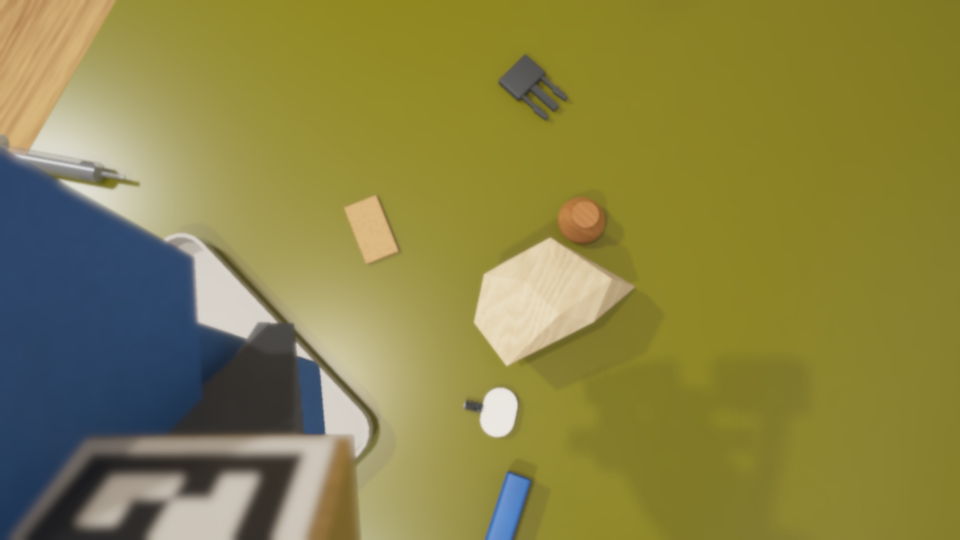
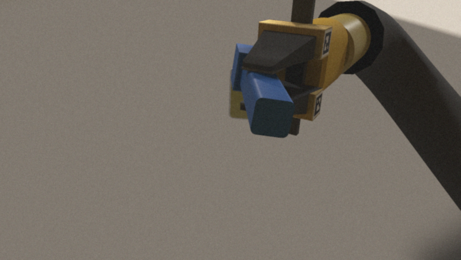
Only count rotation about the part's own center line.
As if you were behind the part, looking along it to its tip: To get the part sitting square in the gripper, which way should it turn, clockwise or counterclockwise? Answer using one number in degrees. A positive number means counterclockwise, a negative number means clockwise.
-7.0
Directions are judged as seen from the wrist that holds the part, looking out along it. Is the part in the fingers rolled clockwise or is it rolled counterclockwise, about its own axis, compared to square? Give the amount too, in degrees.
7.0 degrees counterclockwise
